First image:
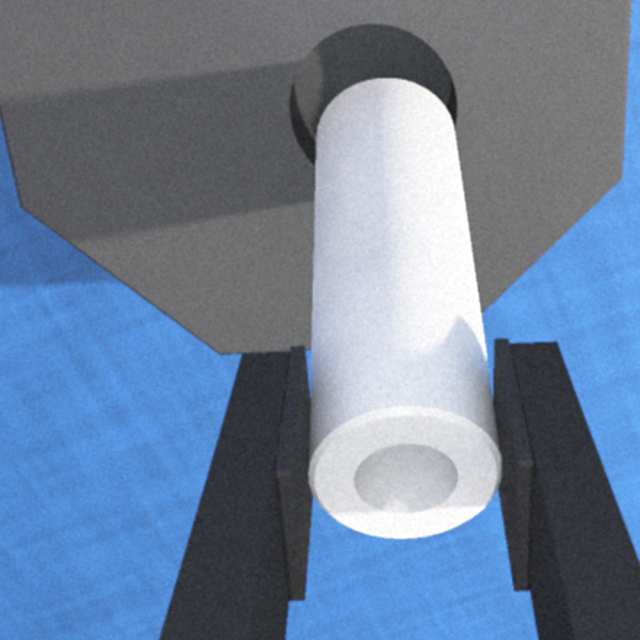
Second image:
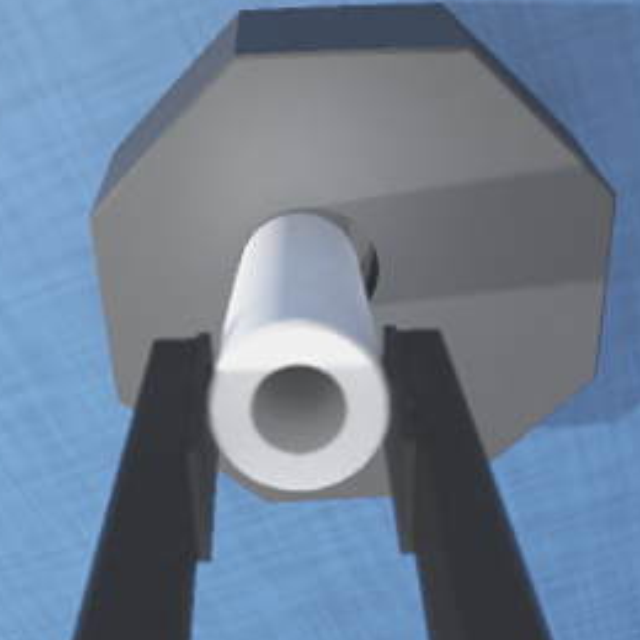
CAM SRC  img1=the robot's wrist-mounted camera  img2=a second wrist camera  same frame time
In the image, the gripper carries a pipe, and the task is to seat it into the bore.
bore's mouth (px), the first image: (373, 110)
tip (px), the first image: (385, 141)
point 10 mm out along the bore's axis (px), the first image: (373, 126)
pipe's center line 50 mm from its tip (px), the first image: (397, 333)
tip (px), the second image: (299, 271)
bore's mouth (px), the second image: (308, 271)
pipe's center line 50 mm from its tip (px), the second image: (299, 346)
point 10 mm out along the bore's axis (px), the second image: (310, 295)
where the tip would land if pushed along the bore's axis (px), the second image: (298, 256)
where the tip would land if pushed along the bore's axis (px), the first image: (385, 130)
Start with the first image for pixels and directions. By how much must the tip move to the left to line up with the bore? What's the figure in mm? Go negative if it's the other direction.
2
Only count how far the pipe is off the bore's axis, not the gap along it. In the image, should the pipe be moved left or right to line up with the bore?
Left
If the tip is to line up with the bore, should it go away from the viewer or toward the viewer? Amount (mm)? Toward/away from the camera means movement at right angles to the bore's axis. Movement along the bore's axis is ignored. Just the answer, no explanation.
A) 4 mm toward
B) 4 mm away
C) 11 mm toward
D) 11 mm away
A
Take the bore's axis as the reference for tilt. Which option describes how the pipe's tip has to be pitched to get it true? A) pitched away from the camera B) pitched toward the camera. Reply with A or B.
A
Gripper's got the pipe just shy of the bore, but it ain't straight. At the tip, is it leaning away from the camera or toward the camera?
Toward
